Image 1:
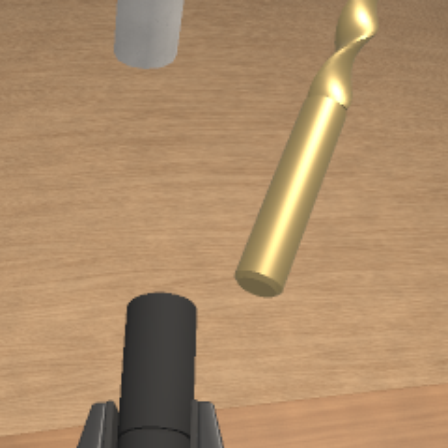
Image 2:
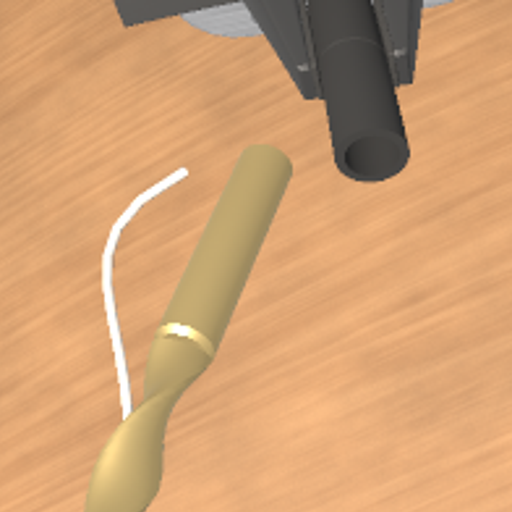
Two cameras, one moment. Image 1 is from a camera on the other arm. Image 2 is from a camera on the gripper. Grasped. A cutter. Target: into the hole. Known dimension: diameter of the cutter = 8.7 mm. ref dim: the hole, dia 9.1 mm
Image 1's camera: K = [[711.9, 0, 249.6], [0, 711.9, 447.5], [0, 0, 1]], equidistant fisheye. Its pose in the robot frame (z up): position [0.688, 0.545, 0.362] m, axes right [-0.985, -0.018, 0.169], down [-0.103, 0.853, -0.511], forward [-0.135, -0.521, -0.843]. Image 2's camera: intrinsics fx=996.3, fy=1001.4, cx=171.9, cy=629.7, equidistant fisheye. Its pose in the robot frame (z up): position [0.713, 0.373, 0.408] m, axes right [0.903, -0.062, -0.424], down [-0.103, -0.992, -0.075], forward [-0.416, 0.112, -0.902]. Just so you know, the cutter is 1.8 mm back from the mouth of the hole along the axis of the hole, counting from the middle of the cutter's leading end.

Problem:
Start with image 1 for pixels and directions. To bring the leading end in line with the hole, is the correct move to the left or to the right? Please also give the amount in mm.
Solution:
16.0 mm left

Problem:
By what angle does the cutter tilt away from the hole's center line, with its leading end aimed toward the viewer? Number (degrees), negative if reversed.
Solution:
-9

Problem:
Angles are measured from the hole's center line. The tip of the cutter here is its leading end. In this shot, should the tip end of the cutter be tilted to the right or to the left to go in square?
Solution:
It should be tilted to the right.

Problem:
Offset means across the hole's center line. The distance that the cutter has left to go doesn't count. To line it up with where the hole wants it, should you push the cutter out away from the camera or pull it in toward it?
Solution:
Push out

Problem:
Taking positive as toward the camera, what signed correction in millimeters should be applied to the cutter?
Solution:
-5.4 mm

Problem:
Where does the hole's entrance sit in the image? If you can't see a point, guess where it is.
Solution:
[162, 310]

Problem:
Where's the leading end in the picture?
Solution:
[256, 287]

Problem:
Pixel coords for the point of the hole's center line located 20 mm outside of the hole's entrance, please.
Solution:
[168, 217]

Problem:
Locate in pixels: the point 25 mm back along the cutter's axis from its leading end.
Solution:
[301, 170]

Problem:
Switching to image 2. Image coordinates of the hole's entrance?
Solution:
[372, 156]

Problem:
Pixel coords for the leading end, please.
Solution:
[267, 161]

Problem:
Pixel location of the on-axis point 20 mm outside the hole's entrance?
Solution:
[389, 247]

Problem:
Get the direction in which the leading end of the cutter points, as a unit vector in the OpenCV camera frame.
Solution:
[0.33, -0.88, 0.35]

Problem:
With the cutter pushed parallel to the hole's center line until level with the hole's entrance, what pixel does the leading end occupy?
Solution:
[267, 154]

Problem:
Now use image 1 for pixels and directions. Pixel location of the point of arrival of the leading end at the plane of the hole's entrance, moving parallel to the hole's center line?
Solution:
[256, 296]
